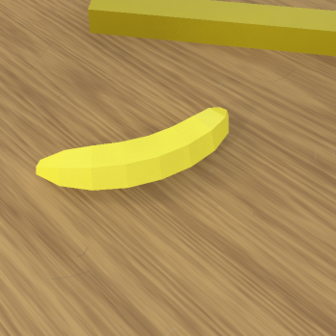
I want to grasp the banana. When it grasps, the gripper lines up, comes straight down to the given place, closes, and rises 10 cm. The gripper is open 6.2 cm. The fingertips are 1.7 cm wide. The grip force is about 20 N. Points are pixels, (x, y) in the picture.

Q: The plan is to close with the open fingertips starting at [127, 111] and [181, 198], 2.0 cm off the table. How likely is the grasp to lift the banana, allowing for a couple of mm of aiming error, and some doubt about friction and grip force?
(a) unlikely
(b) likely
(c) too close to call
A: c
